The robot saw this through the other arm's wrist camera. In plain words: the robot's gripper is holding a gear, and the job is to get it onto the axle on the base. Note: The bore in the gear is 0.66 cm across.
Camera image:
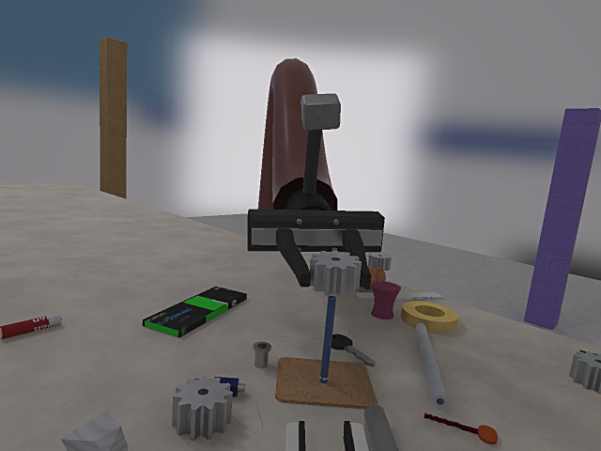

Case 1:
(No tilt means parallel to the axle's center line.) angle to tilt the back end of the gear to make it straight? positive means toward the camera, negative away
-7°

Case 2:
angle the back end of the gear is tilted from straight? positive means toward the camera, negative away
+7°

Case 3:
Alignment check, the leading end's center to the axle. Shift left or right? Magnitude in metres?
Left, 0.0003 m

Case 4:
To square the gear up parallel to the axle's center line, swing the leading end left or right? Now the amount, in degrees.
Left, 2 degrees
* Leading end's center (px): [333, 285]
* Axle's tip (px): [332, 297]
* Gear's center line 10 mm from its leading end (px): [334, 272]
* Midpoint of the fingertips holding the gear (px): [335, 280]
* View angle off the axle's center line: 70 degrees
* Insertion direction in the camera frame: [-0.08, 0.98, 0.18]
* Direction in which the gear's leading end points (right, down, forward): [-0.04, 0.96, 0.29]
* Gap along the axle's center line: 0.0096 m
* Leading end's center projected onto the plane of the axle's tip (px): [332, 298]
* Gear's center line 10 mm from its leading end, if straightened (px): [335, 271]
